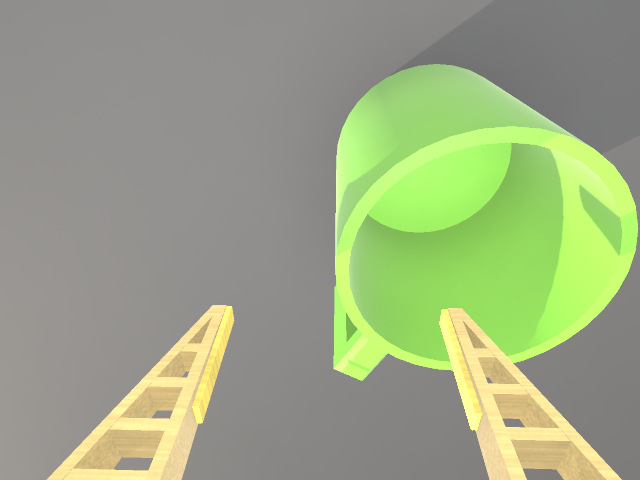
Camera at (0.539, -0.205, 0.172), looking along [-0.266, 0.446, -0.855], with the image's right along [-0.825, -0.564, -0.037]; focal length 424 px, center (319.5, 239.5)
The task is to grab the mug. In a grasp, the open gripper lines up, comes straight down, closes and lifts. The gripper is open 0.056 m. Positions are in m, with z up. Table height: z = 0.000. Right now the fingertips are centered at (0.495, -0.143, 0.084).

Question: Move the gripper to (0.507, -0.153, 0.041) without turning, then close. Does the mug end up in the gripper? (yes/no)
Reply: yes
